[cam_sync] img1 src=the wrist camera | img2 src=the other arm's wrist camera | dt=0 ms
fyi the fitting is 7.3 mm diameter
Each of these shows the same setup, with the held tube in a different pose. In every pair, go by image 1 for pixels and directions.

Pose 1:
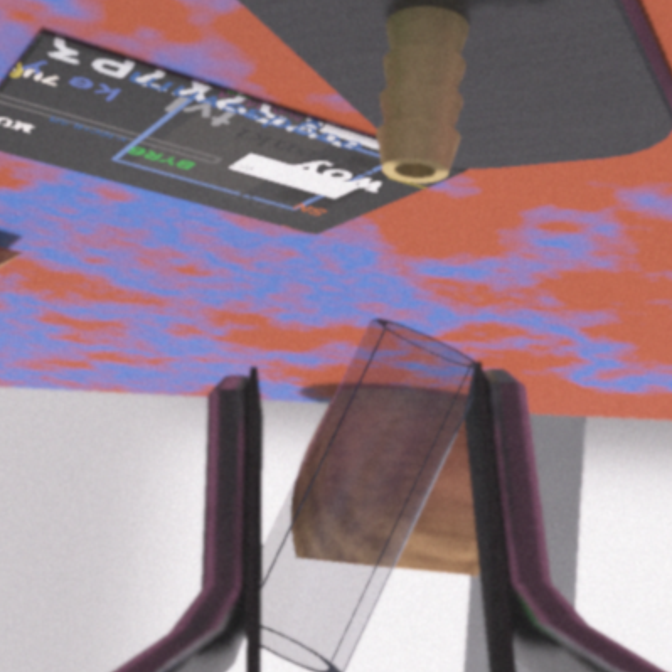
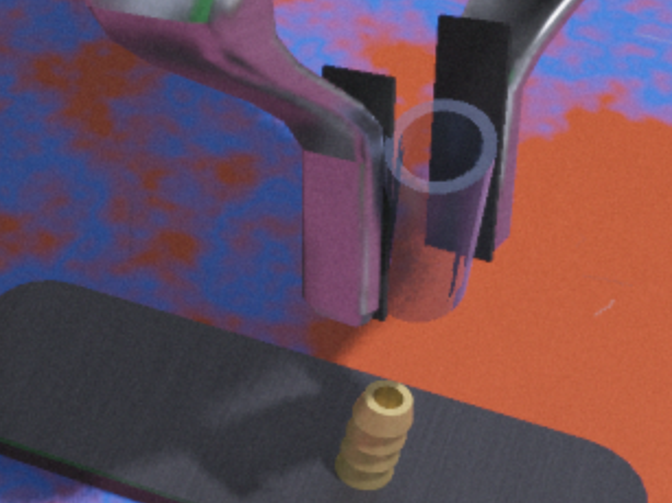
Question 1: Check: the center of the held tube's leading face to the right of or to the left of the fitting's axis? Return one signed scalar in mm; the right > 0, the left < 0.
2.4

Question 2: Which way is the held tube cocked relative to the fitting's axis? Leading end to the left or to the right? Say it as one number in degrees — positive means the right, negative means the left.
20

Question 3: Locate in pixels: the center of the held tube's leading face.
[428, 344]

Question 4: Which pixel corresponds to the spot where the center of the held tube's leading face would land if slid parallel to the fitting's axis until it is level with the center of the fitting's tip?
[443, 163]

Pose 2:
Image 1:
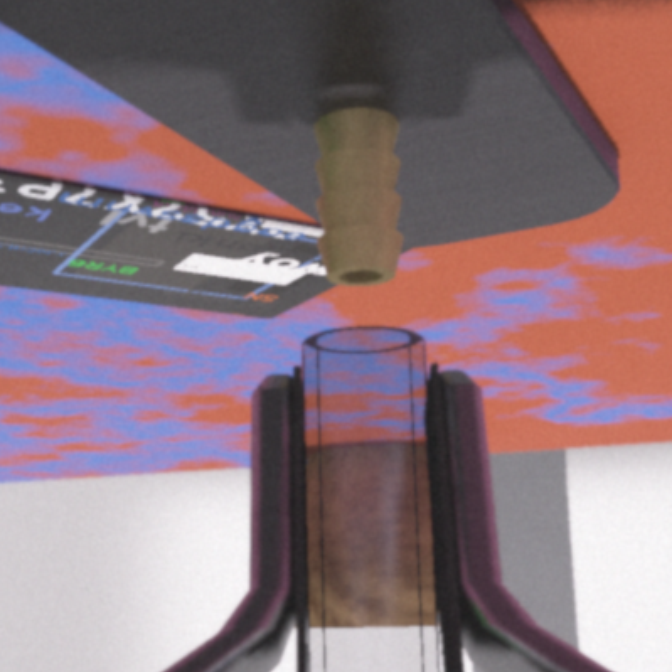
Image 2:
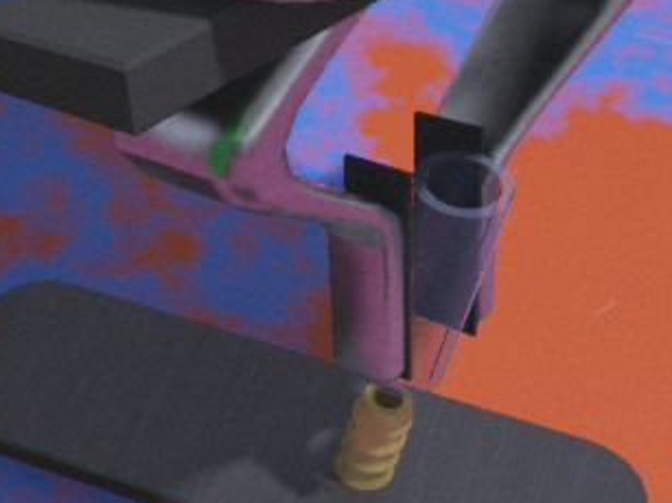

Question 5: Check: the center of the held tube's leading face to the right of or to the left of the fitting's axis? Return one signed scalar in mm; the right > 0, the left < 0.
0.0

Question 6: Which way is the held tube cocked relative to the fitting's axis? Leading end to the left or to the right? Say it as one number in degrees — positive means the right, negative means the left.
0

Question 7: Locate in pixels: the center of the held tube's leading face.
[363, 340]

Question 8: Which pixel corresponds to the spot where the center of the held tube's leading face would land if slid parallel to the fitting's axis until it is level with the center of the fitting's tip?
[361, 276]

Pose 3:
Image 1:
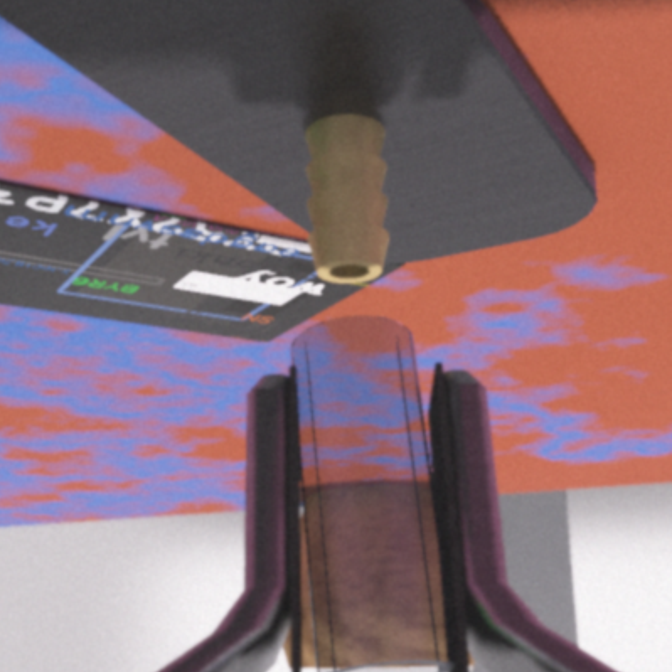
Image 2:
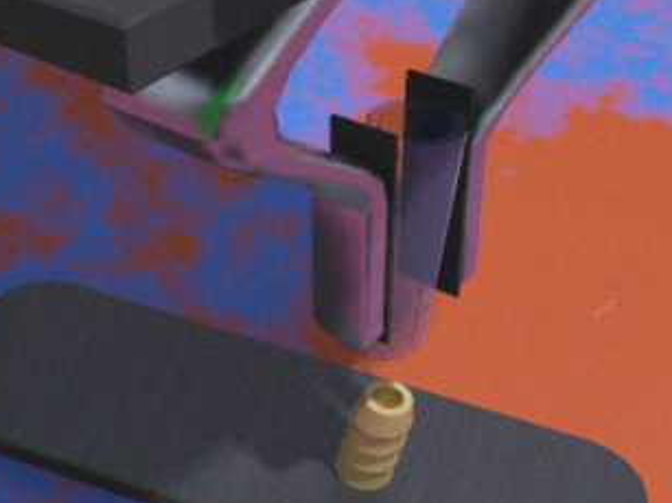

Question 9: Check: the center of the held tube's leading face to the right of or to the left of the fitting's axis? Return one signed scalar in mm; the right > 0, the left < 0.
0.0

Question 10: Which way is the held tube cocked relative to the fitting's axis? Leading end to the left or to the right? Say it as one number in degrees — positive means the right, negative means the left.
-4

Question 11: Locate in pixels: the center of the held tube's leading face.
[351, 342]

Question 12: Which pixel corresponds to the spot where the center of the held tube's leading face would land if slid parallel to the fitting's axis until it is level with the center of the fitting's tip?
[348, 256]

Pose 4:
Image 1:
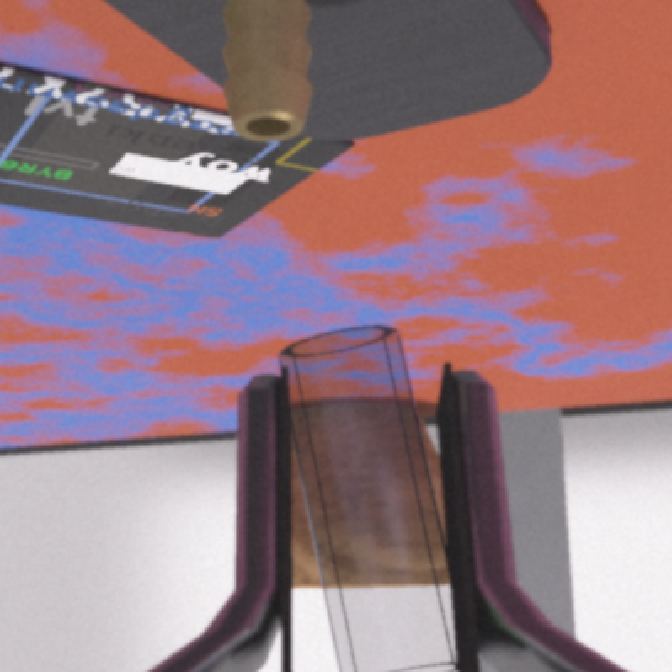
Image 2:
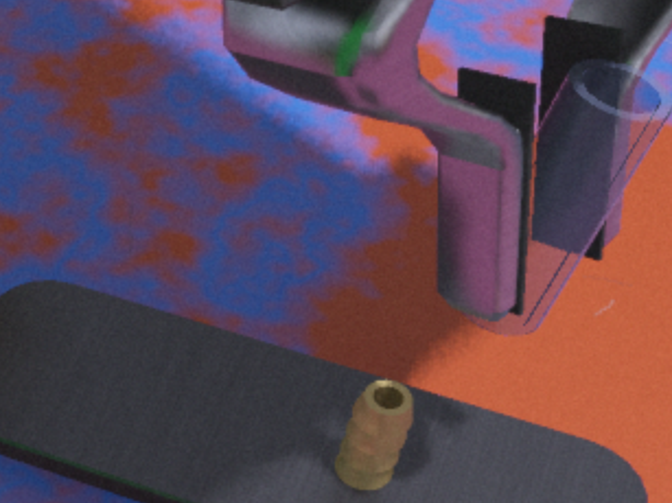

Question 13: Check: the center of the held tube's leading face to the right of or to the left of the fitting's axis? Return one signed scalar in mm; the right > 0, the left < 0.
5.3

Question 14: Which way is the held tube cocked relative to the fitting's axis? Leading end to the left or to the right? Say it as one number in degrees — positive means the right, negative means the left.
-10

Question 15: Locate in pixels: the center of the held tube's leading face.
[337, 341]

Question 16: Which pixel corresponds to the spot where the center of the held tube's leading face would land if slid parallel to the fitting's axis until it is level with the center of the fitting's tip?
[332, 154]
